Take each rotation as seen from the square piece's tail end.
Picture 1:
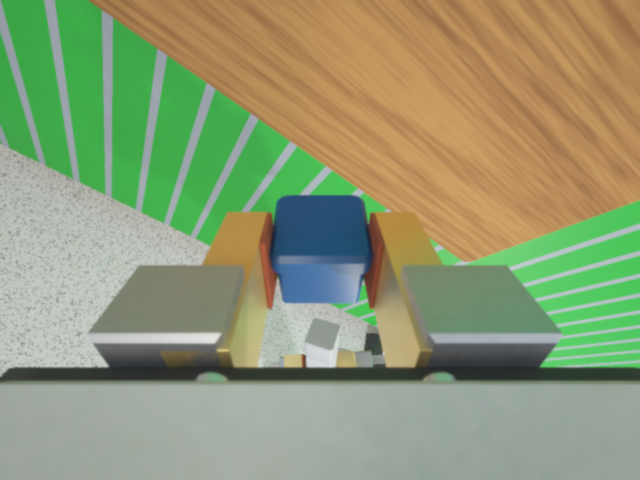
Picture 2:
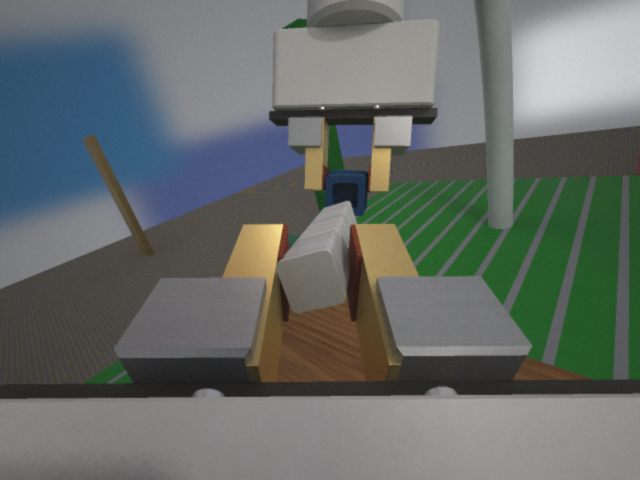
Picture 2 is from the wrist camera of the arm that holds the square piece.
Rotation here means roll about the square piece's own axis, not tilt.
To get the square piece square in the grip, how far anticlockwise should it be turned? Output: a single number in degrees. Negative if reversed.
-18
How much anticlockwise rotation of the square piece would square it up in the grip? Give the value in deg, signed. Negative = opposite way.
-18
